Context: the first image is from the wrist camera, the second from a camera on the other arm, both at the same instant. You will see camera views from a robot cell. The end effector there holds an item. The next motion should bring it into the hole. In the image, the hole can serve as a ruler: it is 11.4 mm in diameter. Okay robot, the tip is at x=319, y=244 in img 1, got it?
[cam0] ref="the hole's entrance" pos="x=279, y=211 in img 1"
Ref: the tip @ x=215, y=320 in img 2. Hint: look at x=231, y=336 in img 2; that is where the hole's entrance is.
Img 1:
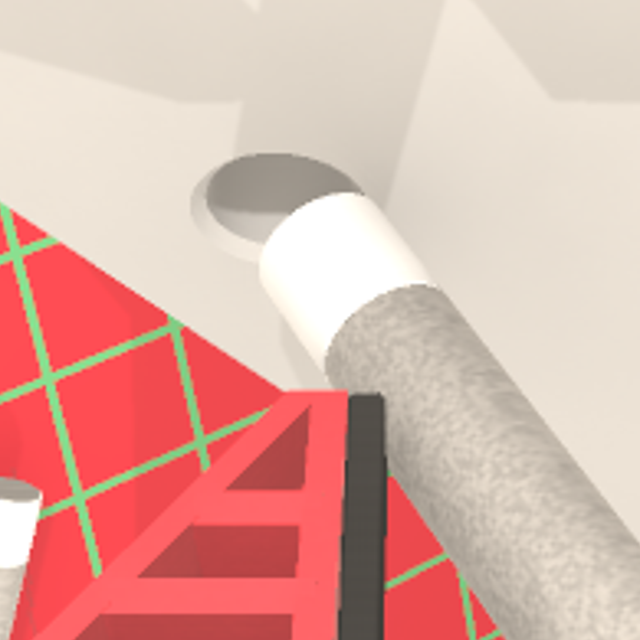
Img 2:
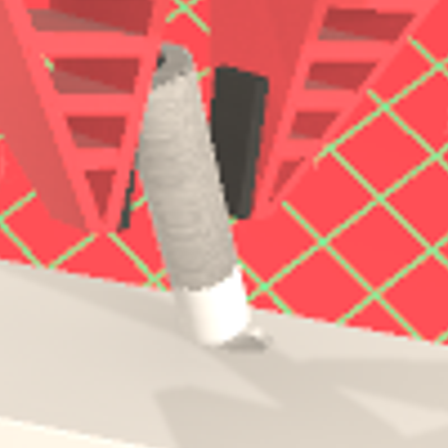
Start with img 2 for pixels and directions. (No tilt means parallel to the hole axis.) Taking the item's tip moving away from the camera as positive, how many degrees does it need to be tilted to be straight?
-26°
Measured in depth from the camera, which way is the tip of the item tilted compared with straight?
Away from the camera
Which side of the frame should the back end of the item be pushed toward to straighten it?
Right
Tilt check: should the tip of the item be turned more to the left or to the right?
left
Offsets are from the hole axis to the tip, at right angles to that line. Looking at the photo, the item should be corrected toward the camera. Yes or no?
No
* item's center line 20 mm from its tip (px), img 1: x=451, y=425
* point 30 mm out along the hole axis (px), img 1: x=251, y=564
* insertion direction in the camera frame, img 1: [0.00, -0.75, 0.66]
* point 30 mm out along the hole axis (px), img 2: x=262, y=138
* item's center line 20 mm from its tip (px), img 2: x=189, y=216
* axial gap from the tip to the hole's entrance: 2.6 mm
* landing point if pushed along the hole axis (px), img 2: x=213, y=336
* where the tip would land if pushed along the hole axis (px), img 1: x=321, y=218
